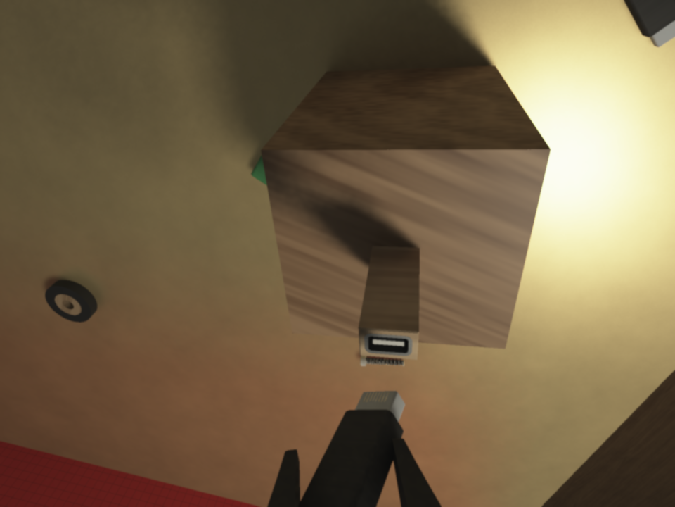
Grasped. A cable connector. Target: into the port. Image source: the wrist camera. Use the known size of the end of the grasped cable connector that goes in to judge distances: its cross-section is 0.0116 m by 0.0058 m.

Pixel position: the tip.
[383, 397]
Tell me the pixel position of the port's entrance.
[388, 344]
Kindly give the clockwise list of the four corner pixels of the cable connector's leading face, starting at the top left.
[362, 391], [397, 389], [406, 405], [371, 405]
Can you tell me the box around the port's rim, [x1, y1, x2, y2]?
[367, 335, 408, 353]
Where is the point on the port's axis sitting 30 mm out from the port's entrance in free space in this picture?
[380, 436]
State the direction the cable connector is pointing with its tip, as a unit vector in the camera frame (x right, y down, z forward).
[0.42, -0.53, 0.74]
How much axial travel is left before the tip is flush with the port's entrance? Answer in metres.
0.0150 m
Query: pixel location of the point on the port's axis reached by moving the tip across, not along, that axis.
[384, 385]
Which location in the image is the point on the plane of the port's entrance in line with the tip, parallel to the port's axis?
[387, 356]
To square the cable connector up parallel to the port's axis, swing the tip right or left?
Left
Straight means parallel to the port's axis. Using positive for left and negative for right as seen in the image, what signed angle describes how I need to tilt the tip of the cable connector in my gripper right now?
15°
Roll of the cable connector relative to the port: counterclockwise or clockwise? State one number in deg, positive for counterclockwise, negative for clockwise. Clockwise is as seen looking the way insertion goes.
28
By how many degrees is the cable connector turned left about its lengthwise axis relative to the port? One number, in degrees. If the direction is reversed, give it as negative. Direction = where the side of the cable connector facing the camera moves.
28
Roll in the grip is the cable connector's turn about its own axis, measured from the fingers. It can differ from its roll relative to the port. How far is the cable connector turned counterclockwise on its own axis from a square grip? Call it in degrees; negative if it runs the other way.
28
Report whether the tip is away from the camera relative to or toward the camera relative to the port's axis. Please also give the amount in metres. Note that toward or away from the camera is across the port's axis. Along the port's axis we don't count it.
Away, 0.0053 m
